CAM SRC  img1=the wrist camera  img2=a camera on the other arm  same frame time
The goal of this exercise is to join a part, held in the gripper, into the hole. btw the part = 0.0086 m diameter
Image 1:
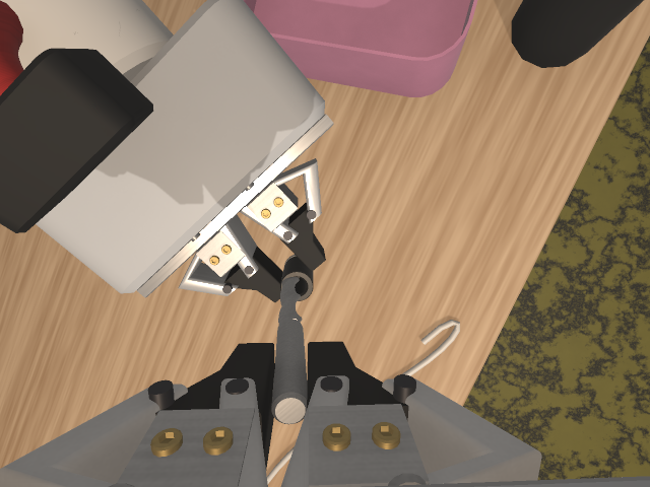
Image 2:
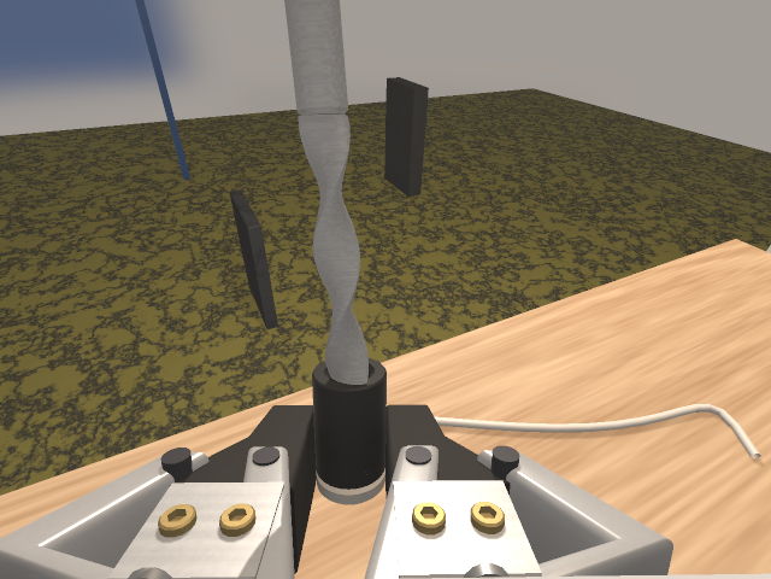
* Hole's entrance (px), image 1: [296, 286]
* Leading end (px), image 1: [290, 281]
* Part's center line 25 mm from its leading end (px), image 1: [290, 301]
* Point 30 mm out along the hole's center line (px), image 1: [294, 316]
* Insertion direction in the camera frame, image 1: [-0.04, -0.28, 0.96]
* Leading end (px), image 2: [348, 378]
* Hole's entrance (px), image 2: [349, 370]
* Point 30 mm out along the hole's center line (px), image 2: [347, 229]
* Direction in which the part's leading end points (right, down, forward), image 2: [0.06, 0.96, 0.28]
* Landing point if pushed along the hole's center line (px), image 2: [348, 380]
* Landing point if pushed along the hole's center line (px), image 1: [290, 280]

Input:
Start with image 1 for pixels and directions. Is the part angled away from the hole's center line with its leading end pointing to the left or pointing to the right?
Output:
Left

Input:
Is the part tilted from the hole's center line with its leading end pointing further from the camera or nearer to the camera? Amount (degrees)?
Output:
3° further

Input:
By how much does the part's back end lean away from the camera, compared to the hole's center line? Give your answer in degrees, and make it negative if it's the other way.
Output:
-3

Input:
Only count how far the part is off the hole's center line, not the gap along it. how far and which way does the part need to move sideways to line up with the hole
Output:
3.4 mm right

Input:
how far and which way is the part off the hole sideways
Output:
3.4 mm left

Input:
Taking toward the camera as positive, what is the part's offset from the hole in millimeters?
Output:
2.7 mm

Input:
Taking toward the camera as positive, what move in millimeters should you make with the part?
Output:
-2.7 mm

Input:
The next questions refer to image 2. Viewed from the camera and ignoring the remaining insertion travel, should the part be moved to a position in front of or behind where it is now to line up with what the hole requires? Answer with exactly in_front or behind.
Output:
behind

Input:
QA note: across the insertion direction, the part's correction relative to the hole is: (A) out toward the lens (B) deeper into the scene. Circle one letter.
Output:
B

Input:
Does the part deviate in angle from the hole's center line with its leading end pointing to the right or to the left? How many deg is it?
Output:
4° right

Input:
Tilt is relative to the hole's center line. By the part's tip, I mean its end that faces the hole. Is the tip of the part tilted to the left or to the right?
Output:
The tip is tilted to the right.
